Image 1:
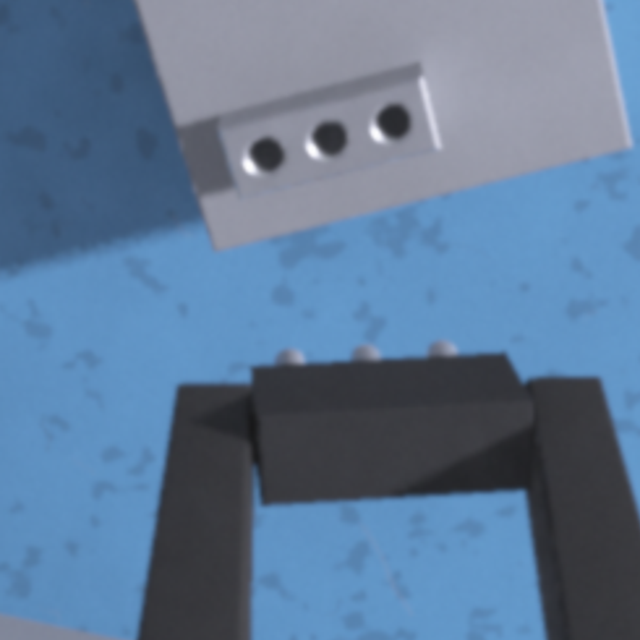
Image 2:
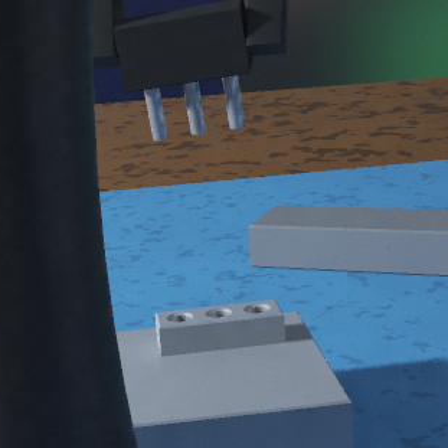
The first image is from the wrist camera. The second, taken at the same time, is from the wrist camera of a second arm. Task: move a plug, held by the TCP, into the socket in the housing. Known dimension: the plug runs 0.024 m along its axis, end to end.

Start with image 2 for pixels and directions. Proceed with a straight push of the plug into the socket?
Not yet. Swing the plug's tail end 6° right and 4° farther from the camera, pivoting on its leading end. Turn it 14° counterclockwise, as seen from its tail end. Move the plug 1 mm right and 13 mm closer to the camera. Then slide it straight in.
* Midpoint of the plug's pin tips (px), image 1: (365, 358)
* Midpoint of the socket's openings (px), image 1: (329, 140)
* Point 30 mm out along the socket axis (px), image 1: (333, 233)
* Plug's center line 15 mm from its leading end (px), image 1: (383, 415)
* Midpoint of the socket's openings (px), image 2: (218, 312)
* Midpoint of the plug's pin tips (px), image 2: (198, 132)
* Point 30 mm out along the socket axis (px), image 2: (208, 168)
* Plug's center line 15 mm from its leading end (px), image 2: (186, 59)
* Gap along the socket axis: 35 mm
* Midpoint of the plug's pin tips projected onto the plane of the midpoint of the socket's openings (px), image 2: (210, 293)
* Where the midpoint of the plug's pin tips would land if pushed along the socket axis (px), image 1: (355, 232)

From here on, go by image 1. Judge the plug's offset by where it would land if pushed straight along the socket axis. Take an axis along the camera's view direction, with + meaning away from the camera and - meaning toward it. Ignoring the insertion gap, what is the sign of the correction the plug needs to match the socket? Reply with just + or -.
-

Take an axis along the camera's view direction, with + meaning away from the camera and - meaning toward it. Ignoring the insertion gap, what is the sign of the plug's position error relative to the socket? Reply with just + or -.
+

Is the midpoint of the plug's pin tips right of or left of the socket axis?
Right

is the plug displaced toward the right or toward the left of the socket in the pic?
toward the right
